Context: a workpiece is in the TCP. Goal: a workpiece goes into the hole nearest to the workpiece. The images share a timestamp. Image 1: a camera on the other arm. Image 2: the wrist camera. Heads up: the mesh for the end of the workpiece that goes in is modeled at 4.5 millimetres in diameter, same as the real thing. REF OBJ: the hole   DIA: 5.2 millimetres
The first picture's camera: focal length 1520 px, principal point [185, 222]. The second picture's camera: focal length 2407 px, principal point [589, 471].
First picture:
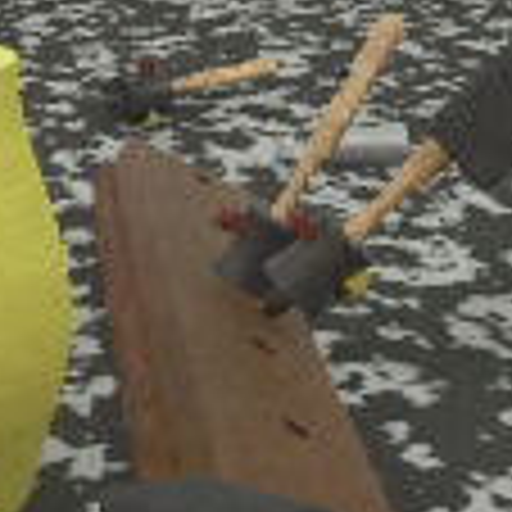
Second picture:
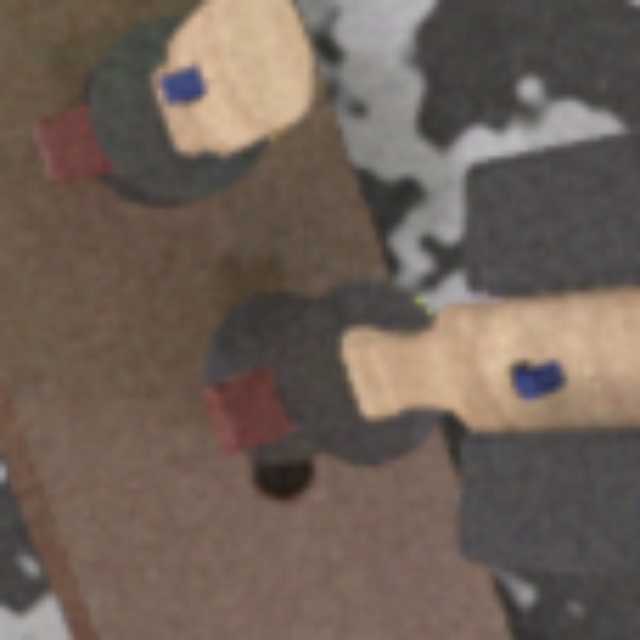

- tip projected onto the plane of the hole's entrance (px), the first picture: [257, 326]
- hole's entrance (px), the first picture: [266, 346]
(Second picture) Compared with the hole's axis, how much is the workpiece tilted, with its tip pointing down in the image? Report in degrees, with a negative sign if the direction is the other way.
+3
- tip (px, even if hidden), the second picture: [250, 378]
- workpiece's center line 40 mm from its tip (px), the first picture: [428, 162]
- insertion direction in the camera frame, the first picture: [-0.48, 0.84, 0.27]
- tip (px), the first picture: [265, 314]
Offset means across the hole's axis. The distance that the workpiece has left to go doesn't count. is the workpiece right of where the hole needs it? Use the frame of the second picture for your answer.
no
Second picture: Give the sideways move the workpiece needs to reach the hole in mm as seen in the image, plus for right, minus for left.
+3.0 mm
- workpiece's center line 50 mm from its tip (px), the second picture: [573, 362]
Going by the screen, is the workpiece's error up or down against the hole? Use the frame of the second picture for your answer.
The error is up on the screen.
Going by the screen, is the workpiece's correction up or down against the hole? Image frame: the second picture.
The correction is down on the screen.
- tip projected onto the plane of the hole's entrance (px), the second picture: [246, 377]
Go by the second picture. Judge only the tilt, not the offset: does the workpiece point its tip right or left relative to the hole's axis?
left
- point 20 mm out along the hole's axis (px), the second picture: [324, 485]
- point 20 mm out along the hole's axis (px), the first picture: [323, 252]
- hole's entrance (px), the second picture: [283, 468]
